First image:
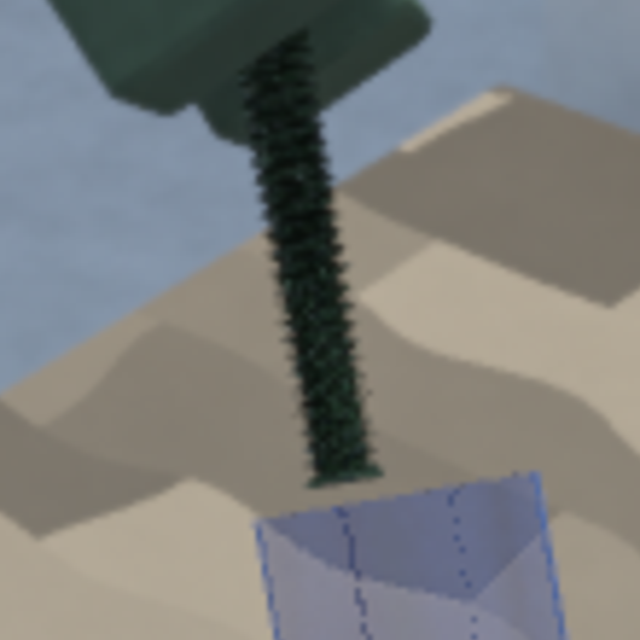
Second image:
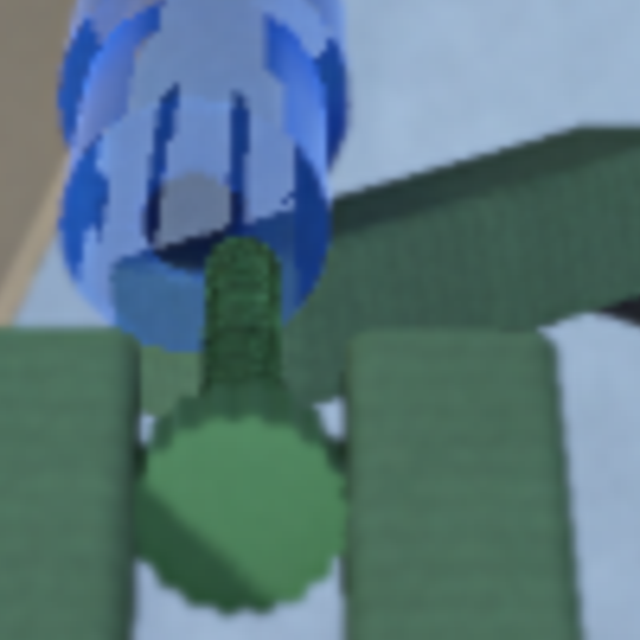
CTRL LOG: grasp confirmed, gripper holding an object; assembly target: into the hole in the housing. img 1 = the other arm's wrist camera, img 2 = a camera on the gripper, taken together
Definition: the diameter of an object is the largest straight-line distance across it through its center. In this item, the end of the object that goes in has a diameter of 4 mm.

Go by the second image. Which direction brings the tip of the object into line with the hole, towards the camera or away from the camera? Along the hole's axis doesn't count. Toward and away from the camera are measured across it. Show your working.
The second image: tip at (243,269), hole at (194,228)
The first image: tip at (345,483), hole at (396,496)
Let g be the gap along the axis, d the offset away from the second image's camera, and s the offset to the right in the second image
s ≈ 2.7 mm
In the second image it looks 1.9 mm out along the axis: 0.36 g + 0.93 d - 0.02 s = 1.9
In the first image it looks 1.0 mm out along the axis: 1.0 g = 1.0
Solving: g = 1.0 mm, d = 1.7 mm
Answer: towards
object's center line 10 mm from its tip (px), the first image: (310,277)
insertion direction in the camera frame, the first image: [0.17, 0.98, 0.04]
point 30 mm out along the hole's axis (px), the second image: (174,476)
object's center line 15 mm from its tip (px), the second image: (241,382)
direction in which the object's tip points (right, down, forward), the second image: [0.00, -0.34, 0.94]
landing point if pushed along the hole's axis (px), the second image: (243,262)
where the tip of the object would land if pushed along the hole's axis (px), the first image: (349,504)
